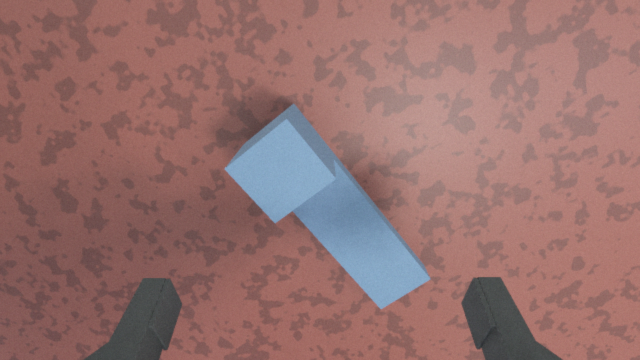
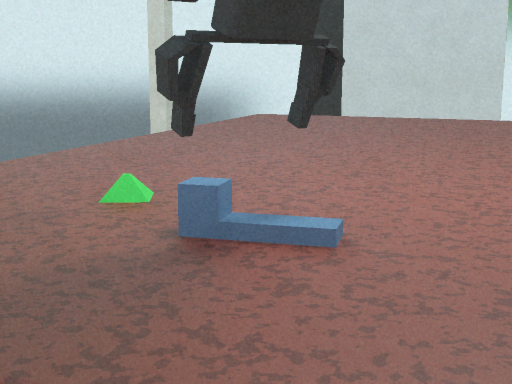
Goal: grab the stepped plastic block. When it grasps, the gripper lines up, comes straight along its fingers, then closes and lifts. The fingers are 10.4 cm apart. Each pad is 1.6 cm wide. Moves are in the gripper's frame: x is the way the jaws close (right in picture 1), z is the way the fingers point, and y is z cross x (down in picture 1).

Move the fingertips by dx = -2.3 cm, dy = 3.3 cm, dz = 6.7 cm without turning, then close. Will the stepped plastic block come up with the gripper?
No.

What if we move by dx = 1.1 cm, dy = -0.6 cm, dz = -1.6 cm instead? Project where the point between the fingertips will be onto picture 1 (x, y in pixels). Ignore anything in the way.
[355, 326]

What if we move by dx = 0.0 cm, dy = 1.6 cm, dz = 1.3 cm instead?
[321, 283]

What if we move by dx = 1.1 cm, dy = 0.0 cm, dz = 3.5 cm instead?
[347, 220]

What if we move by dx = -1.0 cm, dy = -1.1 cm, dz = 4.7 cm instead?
[298, 182]

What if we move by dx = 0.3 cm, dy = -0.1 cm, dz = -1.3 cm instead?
[331, 324]

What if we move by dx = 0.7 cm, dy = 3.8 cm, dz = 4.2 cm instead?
[334, 260]

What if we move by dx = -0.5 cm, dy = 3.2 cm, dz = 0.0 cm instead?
[309, 333]

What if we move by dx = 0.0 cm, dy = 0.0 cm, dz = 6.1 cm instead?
[321, 180]
